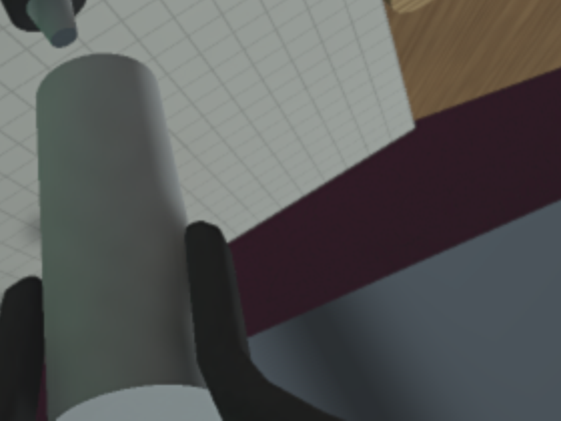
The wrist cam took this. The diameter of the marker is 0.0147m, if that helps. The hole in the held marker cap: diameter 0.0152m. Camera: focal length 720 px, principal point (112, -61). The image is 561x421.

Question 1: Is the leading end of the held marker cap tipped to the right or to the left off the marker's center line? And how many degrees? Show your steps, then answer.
Leading end at (97, 95)
30 mm back along its center line: (122, 295)
If it were straight, that would be at (186, 291)
The difference has a component of 58.7 px to the left
At about 8.57 px/mm, that's 58.7 / 8.57 = 6.8 mm
Its rear end leans asin(6.8 / 30) = 13° that way, so its leading end points to the right
Final answer: Right, 13 deg
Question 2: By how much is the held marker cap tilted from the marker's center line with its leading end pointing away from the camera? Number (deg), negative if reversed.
10
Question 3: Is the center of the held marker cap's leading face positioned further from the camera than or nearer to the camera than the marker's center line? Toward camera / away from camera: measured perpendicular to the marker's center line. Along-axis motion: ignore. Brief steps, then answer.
Leading end at (97, 95), marker at (64, 37)
Gap along the axis ≈ 9.0 mm
Pushed straight on, it lands at (76, 50)
Its miss has a component of 16.8 px further from the camera
Scale that way ≈ 3.85 px/mm
Offset = 16.8 / 3.85 = 4.4 mm
Final answer: Further
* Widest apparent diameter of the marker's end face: 29 px
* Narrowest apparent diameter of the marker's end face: 17 px
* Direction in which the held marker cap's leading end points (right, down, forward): [-0.11, -0.60, 0.79]
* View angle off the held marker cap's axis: 49 deg
